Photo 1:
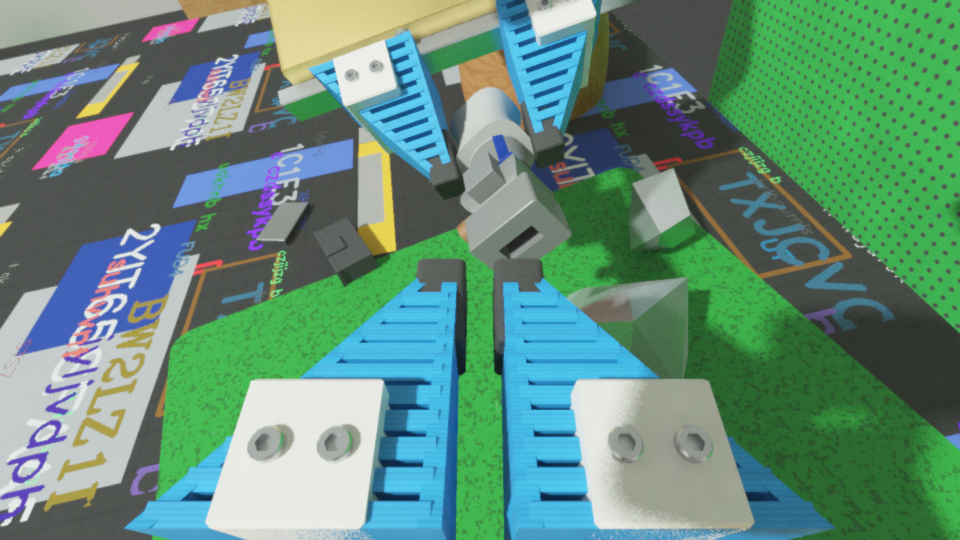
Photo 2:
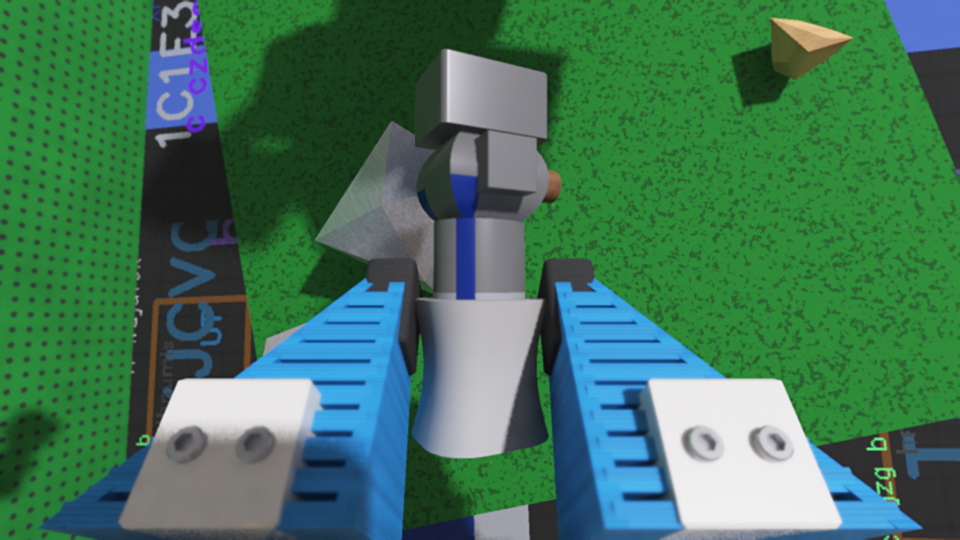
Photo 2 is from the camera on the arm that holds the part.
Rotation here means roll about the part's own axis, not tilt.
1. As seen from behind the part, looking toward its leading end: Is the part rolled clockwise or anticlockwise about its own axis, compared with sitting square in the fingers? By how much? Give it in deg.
clockwise, 26°
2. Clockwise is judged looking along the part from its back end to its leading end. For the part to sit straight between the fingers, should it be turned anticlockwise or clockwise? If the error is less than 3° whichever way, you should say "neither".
anticlockwise
